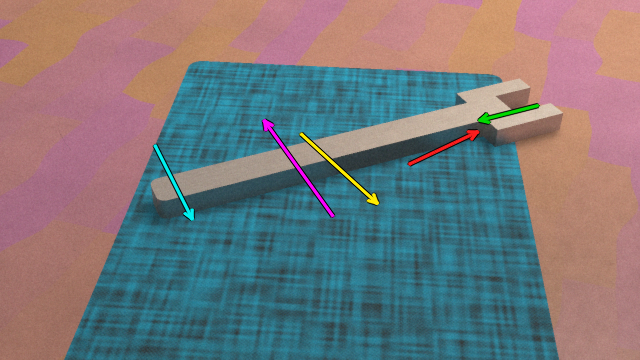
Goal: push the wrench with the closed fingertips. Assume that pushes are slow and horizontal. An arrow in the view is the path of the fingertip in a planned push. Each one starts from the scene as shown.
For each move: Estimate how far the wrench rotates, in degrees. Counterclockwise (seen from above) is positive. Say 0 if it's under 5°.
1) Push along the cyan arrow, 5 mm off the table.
13
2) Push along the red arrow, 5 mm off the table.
0
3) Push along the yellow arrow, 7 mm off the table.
31
